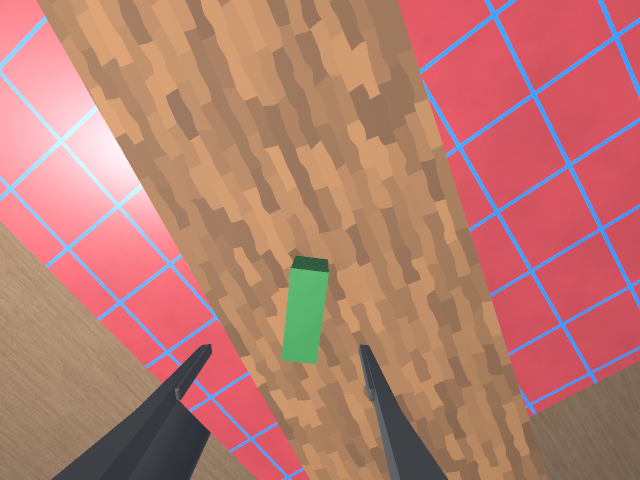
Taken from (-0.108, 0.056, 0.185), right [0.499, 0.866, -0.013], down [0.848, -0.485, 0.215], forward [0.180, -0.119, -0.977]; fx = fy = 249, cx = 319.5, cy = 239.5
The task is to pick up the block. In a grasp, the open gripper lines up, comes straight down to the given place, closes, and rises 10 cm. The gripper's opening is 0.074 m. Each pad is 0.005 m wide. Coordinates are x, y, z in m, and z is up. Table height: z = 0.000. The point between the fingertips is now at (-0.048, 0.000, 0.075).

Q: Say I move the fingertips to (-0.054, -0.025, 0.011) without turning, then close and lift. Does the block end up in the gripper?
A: No.

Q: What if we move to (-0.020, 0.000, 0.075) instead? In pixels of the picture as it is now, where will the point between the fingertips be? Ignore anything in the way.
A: (312, 388)

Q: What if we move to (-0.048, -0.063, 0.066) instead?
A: (194, 386)
